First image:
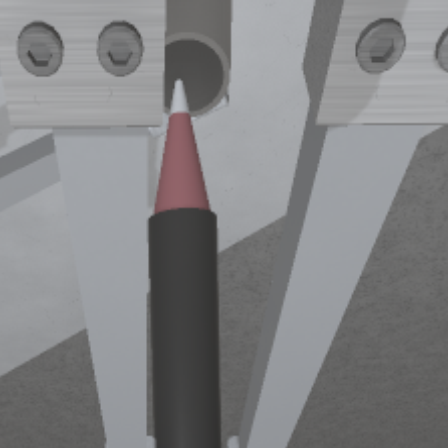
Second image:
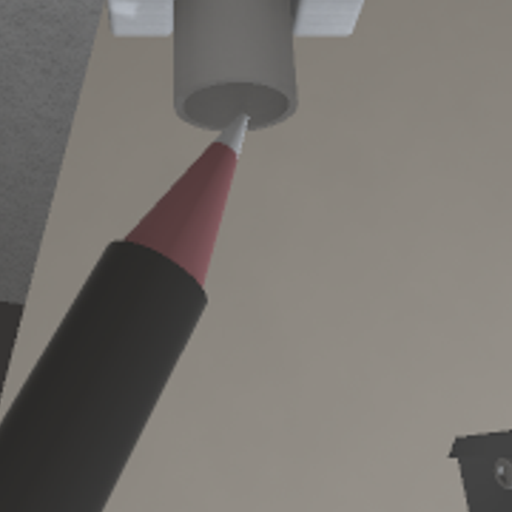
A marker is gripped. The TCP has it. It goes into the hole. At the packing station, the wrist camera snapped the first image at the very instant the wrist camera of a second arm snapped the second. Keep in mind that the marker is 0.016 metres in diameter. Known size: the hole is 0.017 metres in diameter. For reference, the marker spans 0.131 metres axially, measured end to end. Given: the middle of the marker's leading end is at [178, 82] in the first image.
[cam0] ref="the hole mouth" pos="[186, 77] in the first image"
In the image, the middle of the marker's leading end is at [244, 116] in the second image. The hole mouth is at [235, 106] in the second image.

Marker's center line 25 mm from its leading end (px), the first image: [181, 197]
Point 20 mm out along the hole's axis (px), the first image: [182, 140]
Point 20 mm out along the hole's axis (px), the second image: [240, 228]
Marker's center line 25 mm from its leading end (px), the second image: [171, 246]
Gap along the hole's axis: 2.2 mm
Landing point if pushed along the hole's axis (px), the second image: [243, 103]
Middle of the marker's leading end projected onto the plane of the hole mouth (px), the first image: [179, 75]
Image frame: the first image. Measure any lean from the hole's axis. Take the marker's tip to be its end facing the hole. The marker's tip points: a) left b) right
a
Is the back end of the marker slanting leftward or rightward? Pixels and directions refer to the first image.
It slants rightward.
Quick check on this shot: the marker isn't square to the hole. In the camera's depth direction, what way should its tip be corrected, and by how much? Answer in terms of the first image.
Away from the camera, 28.1°
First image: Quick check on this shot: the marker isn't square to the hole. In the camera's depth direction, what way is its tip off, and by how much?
Toward the camera, 28.1°
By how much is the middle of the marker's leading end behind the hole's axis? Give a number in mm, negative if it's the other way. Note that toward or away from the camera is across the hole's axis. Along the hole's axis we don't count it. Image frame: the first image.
-0.5
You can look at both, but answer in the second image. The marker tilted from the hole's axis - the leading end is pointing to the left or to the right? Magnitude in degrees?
26.5 degrees right
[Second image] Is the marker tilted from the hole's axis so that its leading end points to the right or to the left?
Right
